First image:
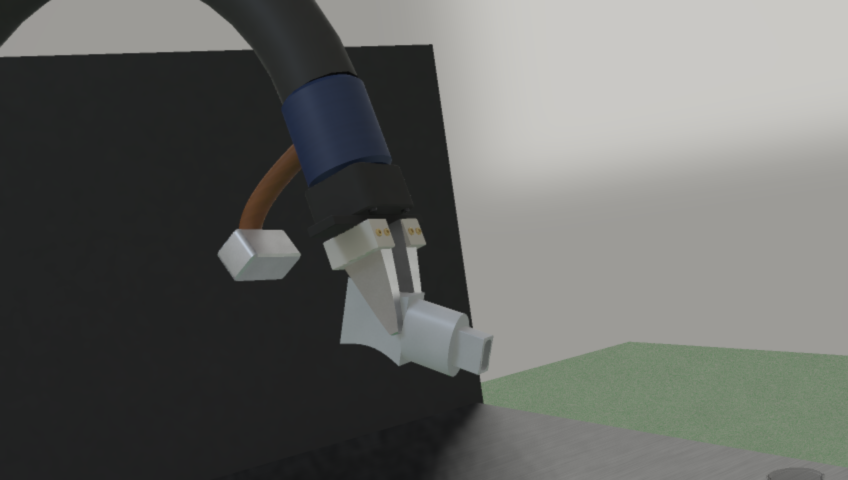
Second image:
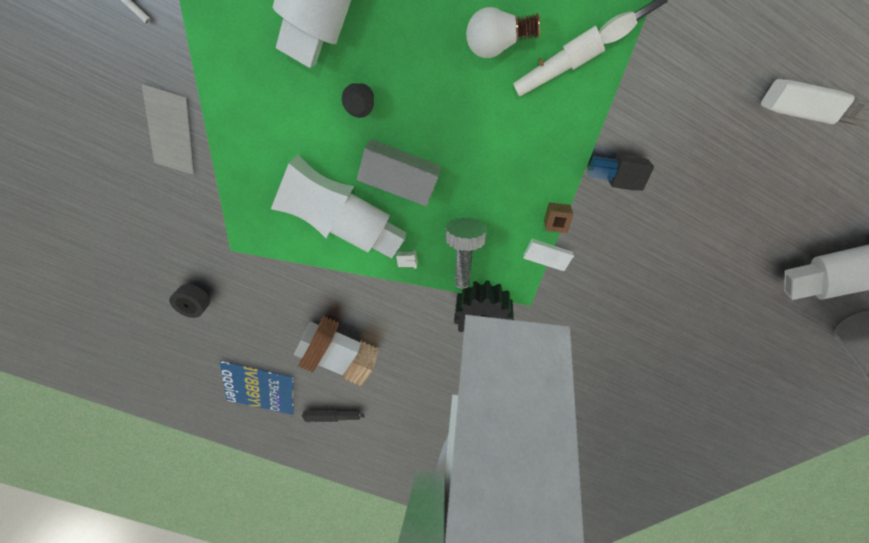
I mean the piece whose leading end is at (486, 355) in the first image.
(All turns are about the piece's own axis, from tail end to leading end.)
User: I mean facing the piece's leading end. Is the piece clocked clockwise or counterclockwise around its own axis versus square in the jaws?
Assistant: counterclockwise
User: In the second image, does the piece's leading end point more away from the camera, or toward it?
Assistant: away
